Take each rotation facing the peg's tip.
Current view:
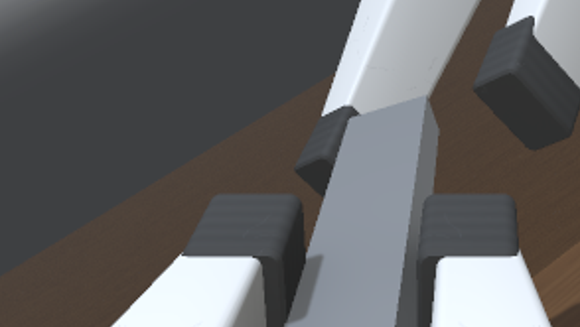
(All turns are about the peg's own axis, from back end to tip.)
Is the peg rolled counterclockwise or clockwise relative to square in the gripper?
Clockwise
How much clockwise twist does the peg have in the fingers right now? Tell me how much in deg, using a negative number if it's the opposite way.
+18
